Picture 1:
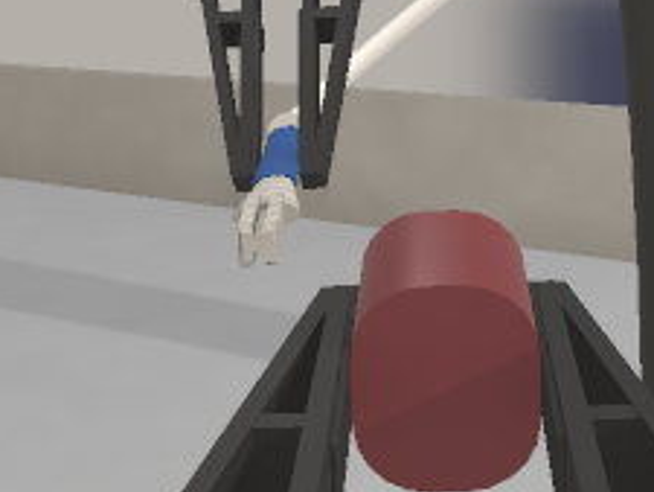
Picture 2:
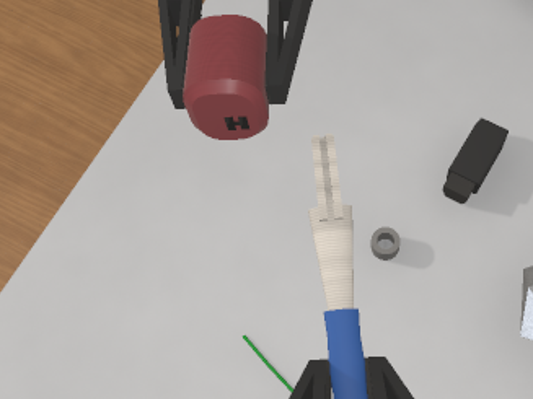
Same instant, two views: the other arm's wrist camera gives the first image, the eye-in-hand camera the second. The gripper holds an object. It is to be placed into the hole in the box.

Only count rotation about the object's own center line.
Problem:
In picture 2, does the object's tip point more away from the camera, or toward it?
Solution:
away
